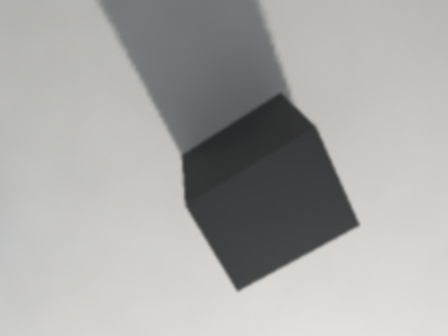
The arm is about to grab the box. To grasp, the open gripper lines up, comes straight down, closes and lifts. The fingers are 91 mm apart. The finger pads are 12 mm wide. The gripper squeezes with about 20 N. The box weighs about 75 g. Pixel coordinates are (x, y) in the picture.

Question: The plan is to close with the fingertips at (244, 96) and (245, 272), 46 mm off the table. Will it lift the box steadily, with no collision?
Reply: Yes.
